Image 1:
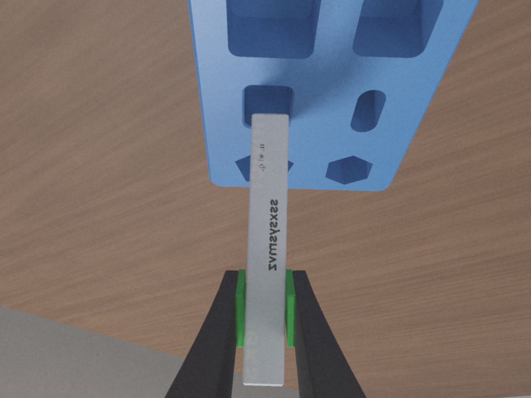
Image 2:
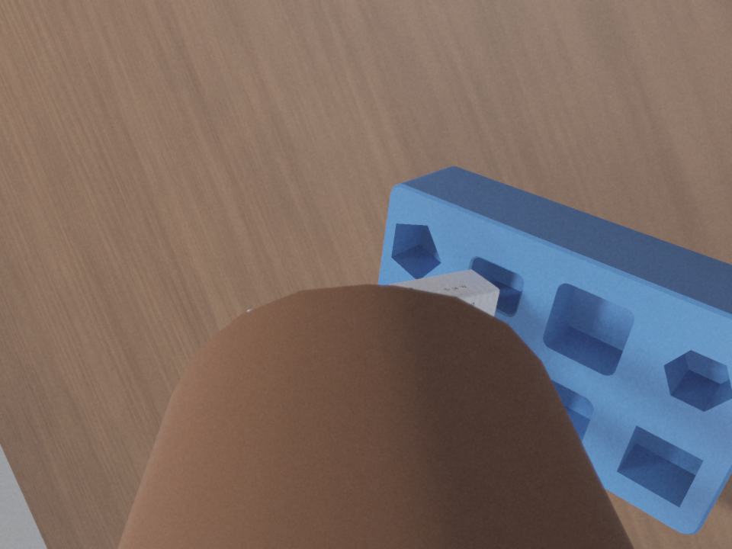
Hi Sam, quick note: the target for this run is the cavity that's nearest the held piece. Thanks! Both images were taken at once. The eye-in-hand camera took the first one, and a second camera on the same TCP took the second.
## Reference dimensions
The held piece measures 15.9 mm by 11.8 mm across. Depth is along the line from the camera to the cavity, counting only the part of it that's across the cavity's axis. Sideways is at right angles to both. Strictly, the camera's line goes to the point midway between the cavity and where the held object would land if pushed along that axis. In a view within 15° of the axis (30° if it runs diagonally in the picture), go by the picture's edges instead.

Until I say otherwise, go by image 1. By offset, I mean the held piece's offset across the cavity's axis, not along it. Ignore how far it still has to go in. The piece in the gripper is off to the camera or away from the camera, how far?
Away from the camera, 0.6 mm.

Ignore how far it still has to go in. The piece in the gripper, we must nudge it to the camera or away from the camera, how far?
To the camera, 0.6 mm.

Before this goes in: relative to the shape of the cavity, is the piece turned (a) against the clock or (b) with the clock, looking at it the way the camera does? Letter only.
a

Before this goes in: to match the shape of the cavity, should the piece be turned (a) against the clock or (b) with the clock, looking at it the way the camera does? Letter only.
b

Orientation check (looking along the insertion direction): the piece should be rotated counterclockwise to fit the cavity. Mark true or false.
False

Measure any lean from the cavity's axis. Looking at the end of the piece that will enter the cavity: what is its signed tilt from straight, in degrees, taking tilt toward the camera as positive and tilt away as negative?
20.8°

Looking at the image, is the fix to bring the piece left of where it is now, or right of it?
The fix is to bring it left.

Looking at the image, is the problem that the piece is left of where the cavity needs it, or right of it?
It's right of it.

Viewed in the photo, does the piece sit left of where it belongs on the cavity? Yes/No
No
